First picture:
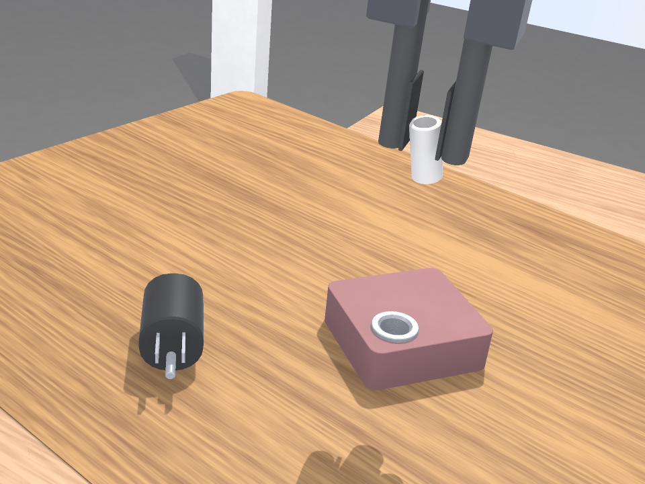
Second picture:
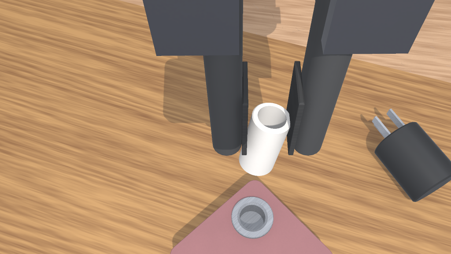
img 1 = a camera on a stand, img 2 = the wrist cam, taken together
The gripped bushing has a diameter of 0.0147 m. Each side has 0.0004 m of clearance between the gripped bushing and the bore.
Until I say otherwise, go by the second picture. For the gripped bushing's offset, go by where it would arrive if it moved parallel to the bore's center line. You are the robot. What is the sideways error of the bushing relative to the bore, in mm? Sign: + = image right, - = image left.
-2.8 mm
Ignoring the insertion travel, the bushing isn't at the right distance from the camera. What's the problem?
It's too close to the camera.
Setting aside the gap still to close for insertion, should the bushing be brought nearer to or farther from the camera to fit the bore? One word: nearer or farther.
farther
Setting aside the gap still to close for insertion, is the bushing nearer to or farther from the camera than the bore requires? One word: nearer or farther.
nearer
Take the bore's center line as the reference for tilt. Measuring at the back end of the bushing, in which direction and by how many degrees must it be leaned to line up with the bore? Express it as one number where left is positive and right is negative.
+6.3°
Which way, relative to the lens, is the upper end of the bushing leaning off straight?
Away from the lens
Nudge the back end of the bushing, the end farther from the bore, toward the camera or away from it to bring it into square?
Toward the camera
